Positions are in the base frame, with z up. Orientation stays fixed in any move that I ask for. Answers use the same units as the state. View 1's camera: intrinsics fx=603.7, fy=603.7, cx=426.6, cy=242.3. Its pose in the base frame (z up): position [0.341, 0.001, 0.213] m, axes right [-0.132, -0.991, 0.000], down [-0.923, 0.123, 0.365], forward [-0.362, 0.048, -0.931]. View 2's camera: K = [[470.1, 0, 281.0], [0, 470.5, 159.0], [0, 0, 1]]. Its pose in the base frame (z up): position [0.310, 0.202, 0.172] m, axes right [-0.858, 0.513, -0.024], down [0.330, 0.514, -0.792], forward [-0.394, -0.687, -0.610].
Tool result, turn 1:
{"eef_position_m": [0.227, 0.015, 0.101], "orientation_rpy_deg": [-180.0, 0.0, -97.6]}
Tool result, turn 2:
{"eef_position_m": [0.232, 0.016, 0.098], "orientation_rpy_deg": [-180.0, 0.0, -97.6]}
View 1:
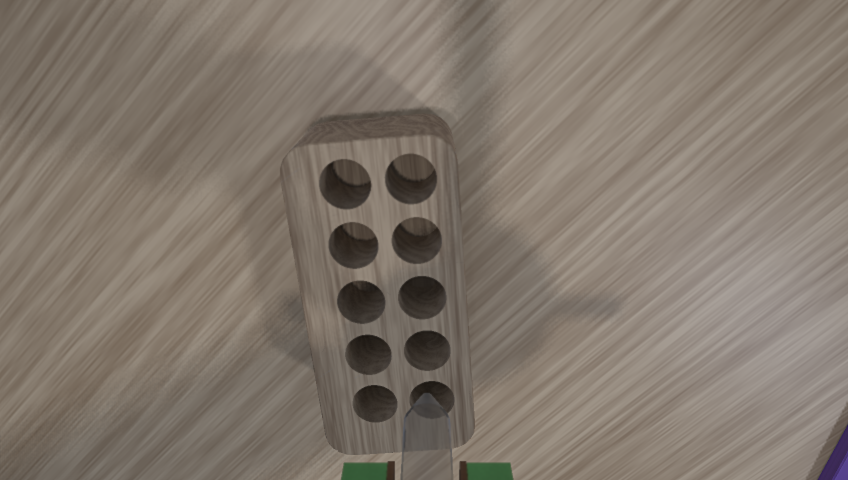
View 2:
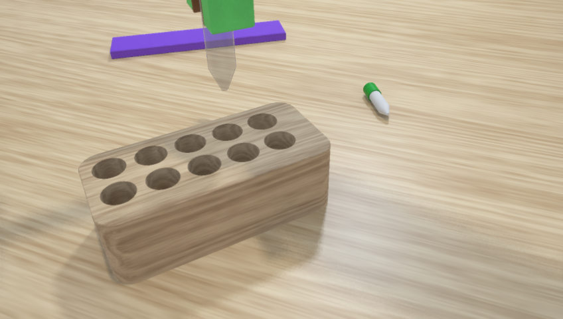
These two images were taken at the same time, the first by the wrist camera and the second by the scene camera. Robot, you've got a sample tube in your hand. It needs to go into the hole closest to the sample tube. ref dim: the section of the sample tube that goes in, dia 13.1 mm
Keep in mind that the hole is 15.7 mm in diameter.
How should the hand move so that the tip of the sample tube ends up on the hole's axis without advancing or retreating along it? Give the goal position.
[0.233, 0.016, 0.098]

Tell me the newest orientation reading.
[-180.0, 0.0, -97.6]
